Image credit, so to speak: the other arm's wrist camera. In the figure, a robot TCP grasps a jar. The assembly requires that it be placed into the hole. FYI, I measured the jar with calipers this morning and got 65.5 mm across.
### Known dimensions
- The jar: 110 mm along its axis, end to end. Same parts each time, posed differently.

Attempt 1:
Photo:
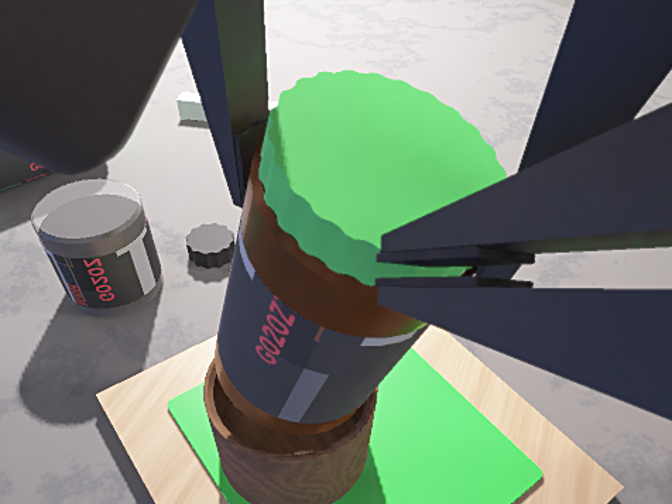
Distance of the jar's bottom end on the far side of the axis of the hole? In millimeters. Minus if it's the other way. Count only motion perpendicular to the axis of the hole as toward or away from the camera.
2

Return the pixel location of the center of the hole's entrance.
(291, 382)

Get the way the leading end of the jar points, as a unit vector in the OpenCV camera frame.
[-0.29, 0.48, 0.83]

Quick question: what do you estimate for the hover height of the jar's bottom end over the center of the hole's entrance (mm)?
12

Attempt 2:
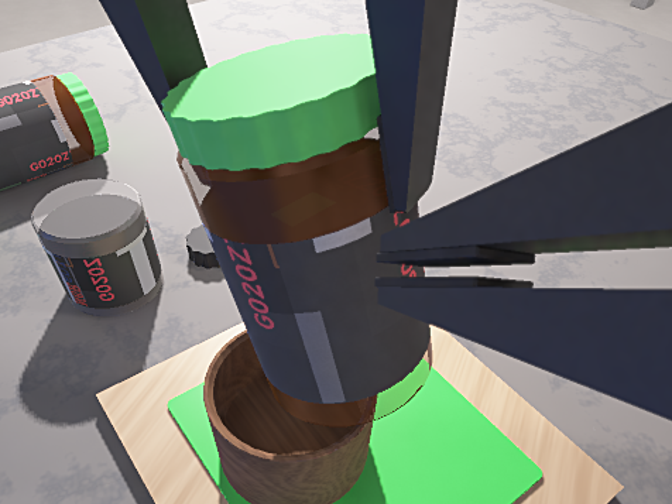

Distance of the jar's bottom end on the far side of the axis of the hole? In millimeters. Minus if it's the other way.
-3

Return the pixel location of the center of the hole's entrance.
(291, 382)

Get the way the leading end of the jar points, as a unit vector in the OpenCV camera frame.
[0.19, 0.73, 0.66]

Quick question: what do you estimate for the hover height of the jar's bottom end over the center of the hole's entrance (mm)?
18

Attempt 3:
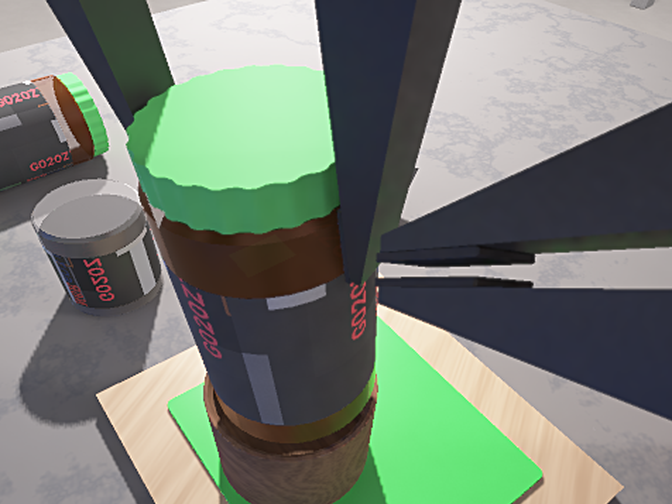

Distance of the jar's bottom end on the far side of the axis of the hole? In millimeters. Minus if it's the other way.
-3

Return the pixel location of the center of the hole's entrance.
(291, 382)

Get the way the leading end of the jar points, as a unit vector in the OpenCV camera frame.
[0.04, 0.64, 0.77]

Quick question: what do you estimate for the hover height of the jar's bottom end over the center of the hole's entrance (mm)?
9

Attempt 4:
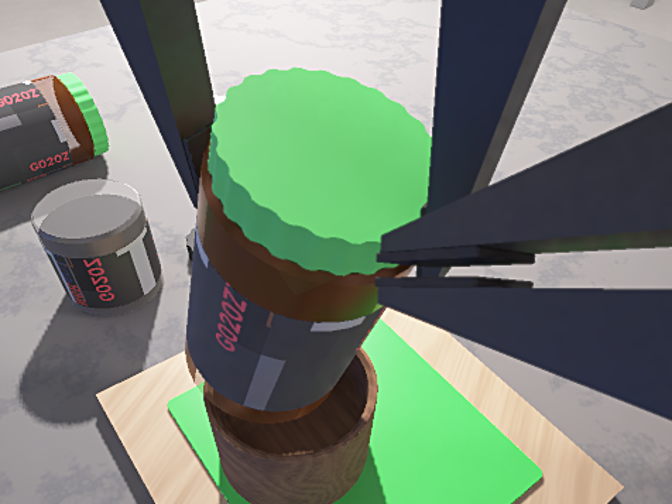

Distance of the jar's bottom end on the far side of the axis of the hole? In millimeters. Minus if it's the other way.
10

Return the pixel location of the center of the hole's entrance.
(291, 382)

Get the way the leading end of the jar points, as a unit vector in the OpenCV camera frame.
[-0.28, 0.49, 0.82]

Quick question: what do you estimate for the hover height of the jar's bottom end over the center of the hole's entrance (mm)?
9

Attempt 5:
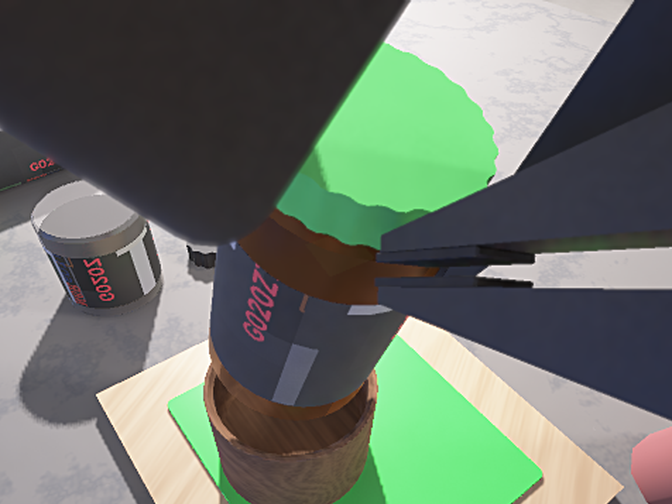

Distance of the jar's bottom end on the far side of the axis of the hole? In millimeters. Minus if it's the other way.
4

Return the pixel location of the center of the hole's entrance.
(291, 382)

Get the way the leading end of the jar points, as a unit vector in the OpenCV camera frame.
[-0.25, 0.51, 0.82]

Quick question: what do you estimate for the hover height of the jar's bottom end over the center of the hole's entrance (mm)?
19
